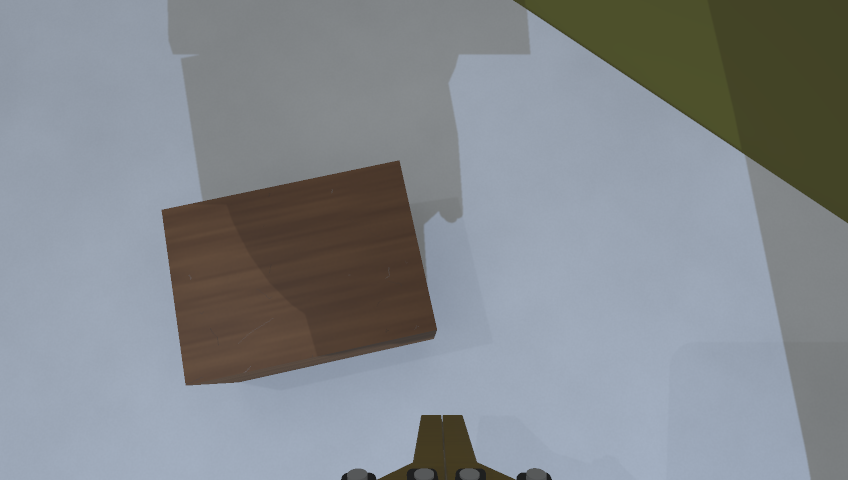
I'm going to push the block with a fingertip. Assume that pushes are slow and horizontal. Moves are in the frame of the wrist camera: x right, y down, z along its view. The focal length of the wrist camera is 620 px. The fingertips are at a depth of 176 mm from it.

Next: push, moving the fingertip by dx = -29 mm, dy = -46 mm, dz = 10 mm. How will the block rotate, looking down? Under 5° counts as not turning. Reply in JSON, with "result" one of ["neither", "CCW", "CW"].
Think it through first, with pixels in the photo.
The push goes from (441, 443) to (344, 281).
In the photo, it goes mostly up.
The center of mass is at (312, 281). Projected to the push's height, it's at (299, 270).
The push's line passes right of the center of mass.
Pushing up, right of the center of mass, turns it counterclockwise.
Answer: {"result": "CCW"}
